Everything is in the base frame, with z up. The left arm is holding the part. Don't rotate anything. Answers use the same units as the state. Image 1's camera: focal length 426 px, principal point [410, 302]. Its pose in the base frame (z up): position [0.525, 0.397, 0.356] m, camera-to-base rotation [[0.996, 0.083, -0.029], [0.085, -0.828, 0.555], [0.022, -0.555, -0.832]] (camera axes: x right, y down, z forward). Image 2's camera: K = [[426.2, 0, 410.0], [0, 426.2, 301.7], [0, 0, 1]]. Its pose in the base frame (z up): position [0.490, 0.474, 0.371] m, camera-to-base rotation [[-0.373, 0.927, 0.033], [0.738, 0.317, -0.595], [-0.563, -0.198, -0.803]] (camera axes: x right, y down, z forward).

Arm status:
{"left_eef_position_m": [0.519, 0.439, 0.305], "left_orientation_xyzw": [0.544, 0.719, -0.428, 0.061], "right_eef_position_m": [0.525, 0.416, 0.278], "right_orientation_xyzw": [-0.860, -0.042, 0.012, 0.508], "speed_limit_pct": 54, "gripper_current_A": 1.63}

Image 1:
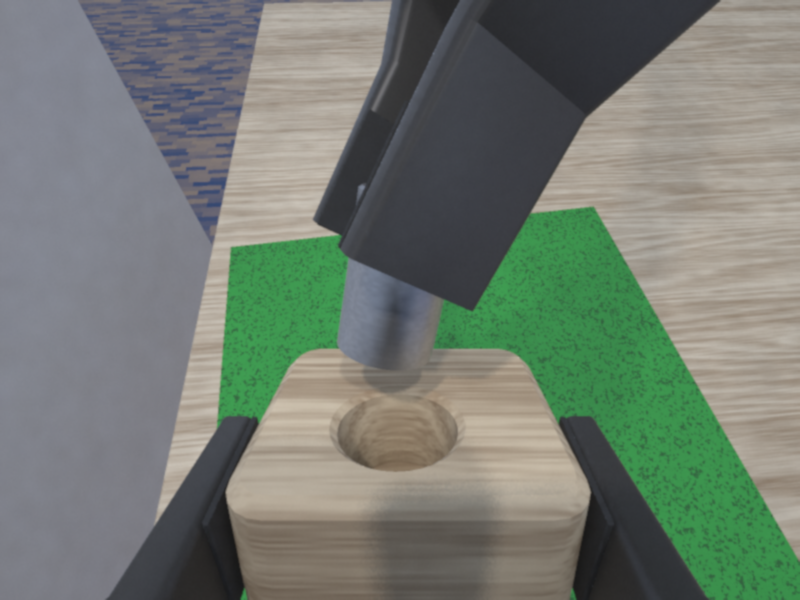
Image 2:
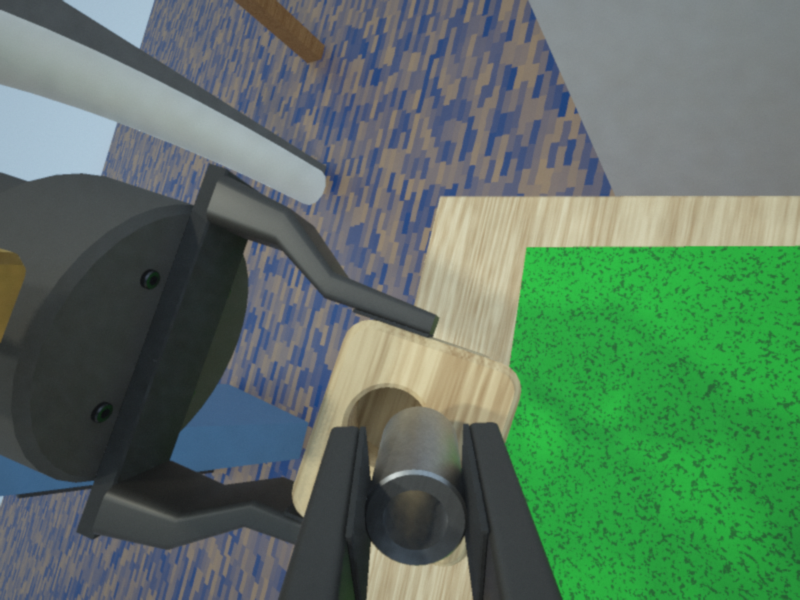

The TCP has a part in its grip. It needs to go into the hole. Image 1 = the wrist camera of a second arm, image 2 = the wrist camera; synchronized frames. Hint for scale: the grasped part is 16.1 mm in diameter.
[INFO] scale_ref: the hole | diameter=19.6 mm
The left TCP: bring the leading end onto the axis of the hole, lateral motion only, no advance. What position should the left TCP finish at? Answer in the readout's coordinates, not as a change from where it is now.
[0.522, 0.433, 0.309]
